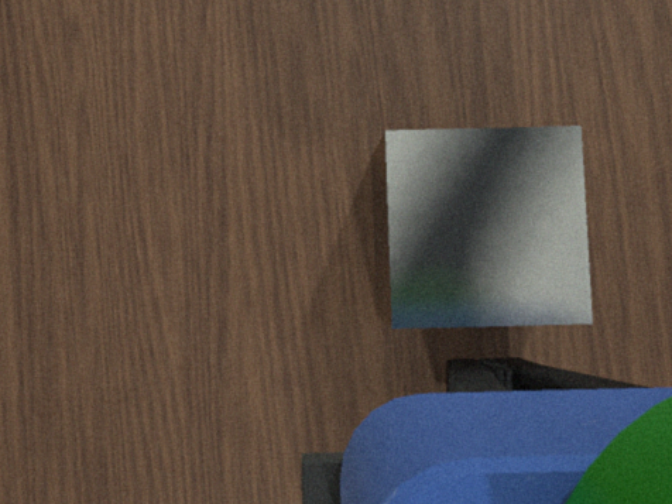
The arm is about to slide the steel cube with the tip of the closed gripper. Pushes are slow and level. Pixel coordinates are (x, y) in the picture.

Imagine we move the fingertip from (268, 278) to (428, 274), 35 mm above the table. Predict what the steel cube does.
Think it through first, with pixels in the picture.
In the picture, it goes mostly right.
The center of mass is at (468, 230). Projected to the push's height, it's at (475, 228).
The push's line passes below the center of mass.
Pushing right, below the center of mass, turns it counterclockwise.
Answer: It slides, and turns counterclockwise by about 5° (seen from above).
